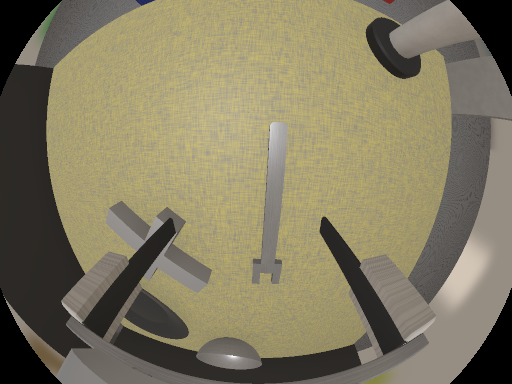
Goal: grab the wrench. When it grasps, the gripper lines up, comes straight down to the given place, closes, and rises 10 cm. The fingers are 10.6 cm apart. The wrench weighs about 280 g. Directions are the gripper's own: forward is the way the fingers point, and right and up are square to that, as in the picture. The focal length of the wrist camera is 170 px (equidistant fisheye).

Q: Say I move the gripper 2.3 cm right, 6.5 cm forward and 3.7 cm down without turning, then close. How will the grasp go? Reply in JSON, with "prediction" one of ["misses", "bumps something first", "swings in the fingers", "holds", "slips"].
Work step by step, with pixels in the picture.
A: Open fingertips: [224, 227] and [316, 224]
Their height above the table: 0.3 cm
Way in: clear.
The fingers overlap it by 0.7 cm from their tips.
Width at the pads: 1.6 cm
Once gripped, the pads press on it head-on.
Weight: about 280 g
Center of mass: [271, 226], 0.2 cm horizontally from the middle of where it's gripped
The pads can hold that.
Answer: {"prediction": "holds"}

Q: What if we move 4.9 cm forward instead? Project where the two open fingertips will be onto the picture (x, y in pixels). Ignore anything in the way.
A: [195, 202] and [303, 200]

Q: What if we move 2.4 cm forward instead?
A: [186, 212] and [310, 211]

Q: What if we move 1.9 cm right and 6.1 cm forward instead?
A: [217, 198] and [318, 196]

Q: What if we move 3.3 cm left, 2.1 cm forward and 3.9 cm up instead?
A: [145, 171] and [271, 164]
